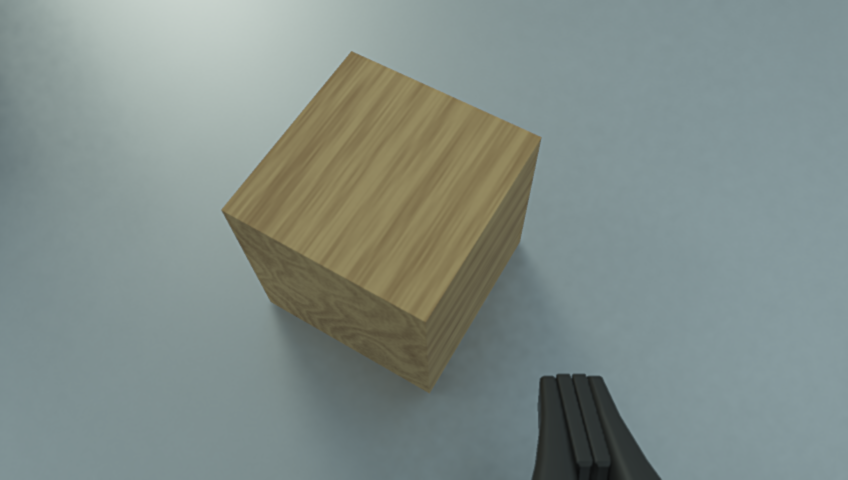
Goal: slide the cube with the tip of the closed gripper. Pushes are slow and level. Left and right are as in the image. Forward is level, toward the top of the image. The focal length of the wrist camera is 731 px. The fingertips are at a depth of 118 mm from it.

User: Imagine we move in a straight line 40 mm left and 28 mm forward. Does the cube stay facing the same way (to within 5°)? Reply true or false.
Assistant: false

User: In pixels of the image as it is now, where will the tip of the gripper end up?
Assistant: [333, 235]

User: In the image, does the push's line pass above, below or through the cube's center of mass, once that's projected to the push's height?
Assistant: Below it
